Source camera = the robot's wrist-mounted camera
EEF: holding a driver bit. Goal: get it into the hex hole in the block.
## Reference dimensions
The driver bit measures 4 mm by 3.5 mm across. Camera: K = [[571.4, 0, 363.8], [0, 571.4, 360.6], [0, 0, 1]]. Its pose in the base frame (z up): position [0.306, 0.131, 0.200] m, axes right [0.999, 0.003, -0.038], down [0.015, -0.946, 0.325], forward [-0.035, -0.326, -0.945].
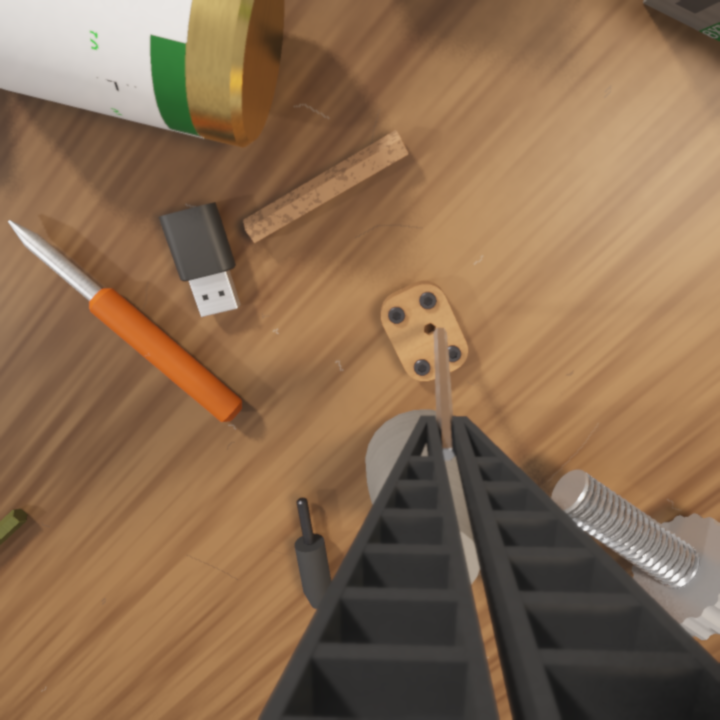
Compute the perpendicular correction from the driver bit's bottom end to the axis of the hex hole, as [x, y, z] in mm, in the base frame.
[-2.4, -1.3, 0.0]

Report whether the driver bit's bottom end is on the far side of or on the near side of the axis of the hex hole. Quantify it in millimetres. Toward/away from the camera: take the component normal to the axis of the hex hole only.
1 mm to the near side

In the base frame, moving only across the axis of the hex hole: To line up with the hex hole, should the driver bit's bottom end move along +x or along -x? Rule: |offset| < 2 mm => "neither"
-x

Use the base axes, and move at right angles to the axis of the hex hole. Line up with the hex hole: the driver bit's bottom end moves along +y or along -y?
-y

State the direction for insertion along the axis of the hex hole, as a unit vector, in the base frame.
[0.00, 0.00, -1.00]

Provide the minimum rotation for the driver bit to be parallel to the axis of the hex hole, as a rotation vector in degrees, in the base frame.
[-13, 3, 0]

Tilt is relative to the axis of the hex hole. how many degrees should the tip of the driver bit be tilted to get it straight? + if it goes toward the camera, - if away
-12°

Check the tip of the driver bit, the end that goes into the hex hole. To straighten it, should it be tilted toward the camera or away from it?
Away from it

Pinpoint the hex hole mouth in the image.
(430, 329)

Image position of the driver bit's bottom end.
(440, 332)

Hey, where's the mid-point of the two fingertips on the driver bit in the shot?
(443, 425)

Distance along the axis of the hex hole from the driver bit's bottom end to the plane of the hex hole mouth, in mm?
8 mm

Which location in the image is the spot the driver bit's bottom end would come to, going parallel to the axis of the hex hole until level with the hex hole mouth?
(438, 325)

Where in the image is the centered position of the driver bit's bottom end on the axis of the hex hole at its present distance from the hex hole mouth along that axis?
(431, 336)

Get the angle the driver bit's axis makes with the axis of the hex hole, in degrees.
13
